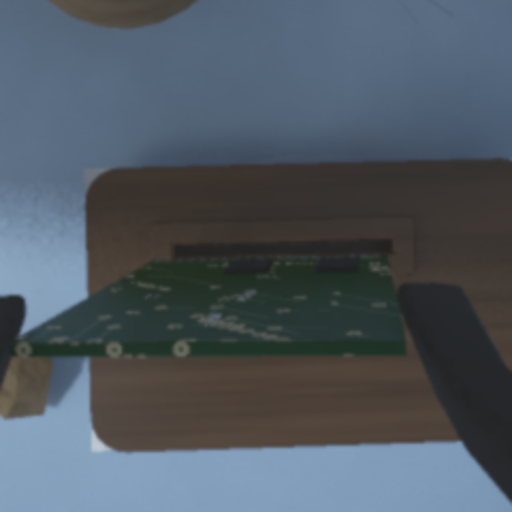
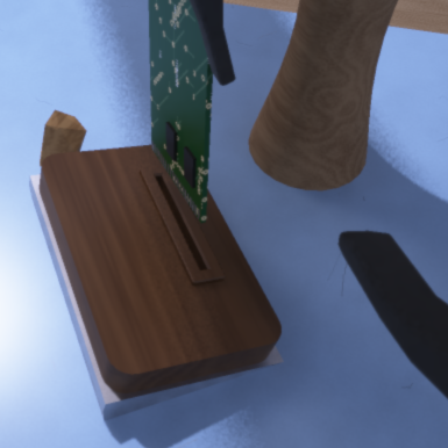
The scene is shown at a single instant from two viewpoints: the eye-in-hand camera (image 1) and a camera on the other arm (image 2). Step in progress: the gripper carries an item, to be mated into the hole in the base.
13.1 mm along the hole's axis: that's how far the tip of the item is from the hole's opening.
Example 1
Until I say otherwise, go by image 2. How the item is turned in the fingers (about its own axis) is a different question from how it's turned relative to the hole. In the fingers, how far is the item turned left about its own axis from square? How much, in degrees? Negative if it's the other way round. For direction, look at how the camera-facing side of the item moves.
-1

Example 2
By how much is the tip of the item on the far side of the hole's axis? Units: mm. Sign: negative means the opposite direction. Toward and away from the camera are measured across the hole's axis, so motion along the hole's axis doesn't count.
2

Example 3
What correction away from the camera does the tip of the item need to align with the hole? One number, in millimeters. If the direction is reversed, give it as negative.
-2

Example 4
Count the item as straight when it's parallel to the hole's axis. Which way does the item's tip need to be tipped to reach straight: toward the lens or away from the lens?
Away from the lens, by 3°.

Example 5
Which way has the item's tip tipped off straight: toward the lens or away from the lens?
Toward the lens, by 3°.

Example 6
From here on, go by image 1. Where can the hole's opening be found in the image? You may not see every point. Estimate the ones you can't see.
(284, 247)

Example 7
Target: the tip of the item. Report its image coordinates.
(268, 261)

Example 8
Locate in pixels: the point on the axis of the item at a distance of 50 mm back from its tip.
(224, 318)

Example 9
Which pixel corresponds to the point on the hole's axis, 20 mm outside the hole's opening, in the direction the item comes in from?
(294, 242)

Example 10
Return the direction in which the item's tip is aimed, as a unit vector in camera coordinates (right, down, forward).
[0.15, -0.15, 0.98]

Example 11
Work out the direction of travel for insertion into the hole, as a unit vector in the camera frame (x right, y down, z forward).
[-0.03, 0.01, 1.00]

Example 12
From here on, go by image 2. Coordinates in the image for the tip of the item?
(177, 183)

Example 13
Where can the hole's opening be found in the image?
(180, 218)

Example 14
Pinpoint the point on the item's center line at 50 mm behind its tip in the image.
(178, 35)

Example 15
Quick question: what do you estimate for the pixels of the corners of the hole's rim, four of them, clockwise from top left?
(155, 174), (161, 174), (208, 267), (201, 269)

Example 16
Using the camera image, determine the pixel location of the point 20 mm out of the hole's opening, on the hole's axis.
(195, 175)

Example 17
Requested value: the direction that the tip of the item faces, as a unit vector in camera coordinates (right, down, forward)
[0.02, 0.75, 0.67]

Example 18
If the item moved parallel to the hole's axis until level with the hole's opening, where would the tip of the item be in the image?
(168, 211)

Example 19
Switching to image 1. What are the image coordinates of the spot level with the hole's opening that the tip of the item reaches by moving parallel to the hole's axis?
(264, 263)

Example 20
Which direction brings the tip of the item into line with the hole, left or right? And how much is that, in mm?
right, 4 mm

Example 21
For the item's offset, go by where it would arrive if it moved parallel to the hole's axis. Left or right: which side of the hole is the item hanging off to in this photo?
left
